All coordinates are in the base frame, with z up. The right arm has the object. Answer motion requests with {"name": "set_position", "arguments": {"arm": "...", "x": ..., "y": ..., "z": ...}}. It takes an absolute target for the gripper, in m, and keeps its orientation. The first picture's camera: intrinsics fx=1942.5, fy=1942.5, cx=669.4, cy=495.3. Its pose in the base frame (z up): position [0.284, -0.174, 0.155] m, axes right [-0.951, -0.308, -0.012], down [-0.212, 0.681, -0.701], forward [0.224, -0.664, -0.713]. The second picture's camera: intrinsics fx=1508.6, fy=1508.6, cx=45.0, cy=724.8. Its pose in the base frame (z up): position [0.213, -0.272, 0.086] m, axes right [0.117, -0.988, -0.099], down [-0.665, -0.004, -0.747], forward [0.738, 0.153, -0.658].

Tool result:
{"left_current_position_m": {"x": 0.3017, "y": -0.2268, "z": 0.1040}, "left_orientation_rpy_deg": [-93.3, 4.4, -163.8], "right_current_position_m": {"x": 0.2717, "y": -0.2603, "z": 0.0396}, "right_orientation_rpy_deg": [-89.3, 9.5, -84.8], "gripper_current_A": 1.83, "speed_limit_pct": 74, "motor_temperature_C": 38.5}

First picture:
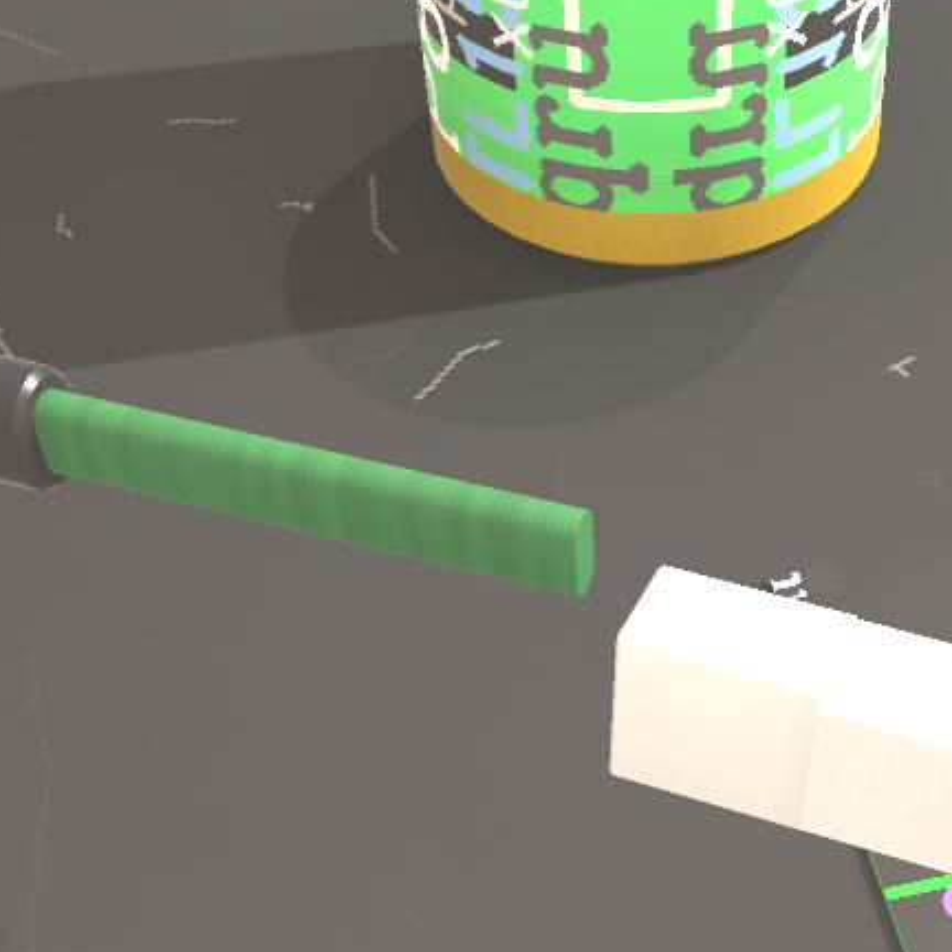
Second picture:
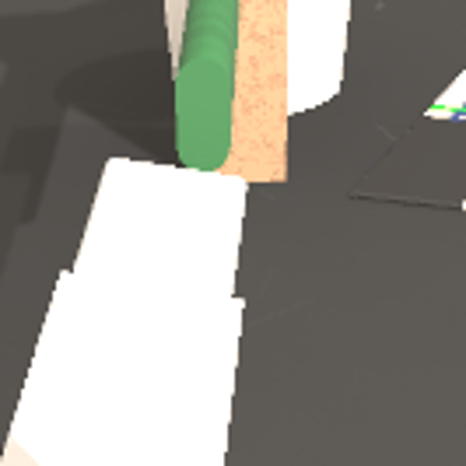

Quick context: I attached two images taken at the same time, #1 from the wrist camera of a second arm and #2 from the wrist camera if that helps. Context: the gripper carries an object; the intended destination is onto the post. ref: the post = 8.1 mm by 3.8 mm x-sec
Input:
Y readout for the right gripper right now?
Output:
-0.2603 m

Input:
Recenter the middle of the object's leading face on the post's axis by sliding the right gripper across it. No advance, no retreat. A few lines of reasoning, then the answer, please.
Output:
Now at {"x": 0.2717, "y": -0.2603, "z": 0.0396}
Move by {"x": 0.0000, "y": -0.0030, "z": 0.0085}
x: 0.2717 + 0.0000 = 0.2717
y: -0.2603 - 0.0030 = -0.2633
z: 0.0396 + 0.0085 = 0.0481
Answer: {"name": "set_position", "arguments": {"arm": "right", "x": 0.2717, "y": -0.2633, "z": 0.0481}}

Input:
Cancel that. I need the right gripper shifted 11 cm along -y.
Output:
{"name": "set_position", "arguments": {"arm": "right", "x": 0.2717, "y": -0.3703, "z": 0.0396}}
